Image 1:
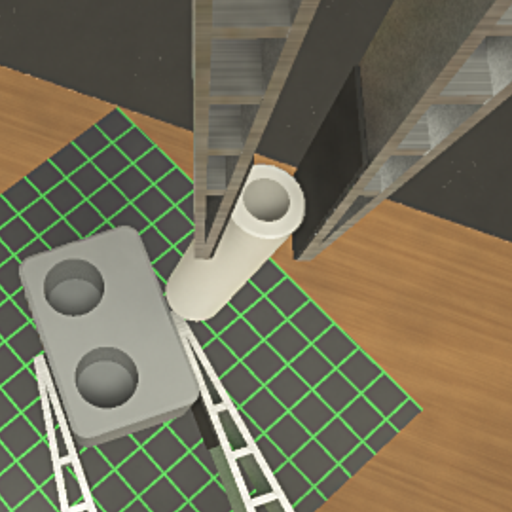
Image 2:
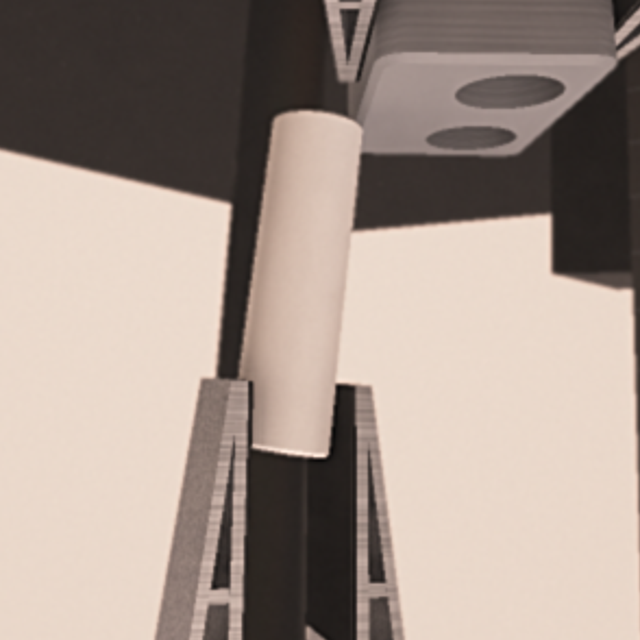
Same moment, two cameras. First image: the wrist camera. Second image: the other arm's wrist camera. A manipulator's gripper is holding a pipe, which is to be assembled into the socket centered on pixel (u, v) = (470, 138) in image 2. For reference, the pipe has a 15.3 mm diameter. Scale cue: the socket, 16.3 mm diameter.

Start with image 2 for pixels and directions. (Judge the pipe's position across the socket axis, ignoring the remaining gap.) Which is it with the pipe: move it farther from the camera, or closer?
Move it farther from the camera, 16.8 mm.
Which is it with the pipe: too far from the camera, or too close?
Too close to the camera, 16.8 mm.
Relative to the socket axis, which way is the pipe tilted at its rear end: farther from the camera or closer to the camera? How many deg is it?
3° closer
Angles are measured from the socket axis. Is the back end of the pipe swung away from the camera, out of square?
No
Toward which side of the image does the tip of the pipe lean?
Right
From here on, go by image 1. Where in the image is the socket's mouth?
[73, 287]
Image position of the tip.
[195, 292]
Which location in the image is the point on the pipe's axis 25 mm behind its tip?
[222, 256]
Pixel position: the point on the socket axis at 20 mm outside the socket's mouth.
[71, 259]
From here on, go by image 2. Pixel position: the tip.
[317, 127]
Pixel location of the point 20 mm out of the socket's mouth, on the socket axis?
[474, 245]
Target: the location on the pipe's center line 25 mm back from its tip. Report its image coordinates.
[300, 269]
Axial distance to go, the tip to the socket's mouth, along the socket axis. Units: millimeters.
2.1 mm
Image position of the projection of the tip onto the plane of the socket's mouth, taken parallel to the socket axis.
[317, 115]
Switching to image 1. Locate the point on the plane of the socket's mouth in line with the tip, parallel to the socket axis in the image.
[193, 295]
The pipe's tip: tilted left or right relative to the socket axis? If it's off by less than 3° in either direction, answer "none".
left
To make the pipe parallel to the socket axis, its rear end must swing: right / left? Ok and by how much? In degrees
6° left
